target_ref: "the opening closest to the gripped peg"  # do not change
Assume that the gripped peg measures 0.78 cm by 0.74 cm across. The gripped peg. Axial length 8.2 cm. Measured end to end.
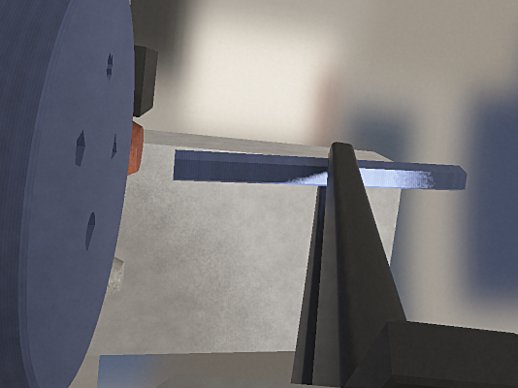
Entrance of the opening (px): [80, 149]
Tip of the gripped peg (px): [174, 166]
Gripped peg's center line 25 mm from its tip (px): [274, 170]
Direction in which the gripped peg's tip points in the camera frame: [-0.94, -0.07, -0.32]
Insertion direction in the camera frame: [-0.96, -0.10, -0.27]
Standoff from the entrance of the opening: 20.5 mm
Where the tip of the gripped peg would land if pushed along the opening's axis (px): [81, 158]
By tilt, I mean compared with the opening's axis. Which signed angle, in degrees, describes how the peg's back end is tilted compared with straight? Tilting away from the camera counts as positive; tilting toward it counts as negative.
+3°
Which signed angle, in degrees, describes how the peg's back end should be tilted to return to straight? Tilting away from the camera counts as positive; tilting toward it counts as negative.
-3°
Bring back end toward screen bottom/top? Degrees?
Toward screen bottom, 2°
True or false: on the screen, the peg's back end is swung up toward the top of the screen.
True
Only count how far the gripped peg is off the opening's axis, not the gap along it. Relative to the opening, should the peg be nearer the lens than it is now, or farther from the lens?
Nearer
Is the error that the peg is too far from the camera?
Yes
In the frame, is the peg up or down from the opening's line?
It's down from the line in the frame.
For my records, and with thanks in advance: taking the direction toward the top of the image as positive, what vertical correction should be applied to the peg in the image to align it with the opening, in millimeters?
+2.1 mm
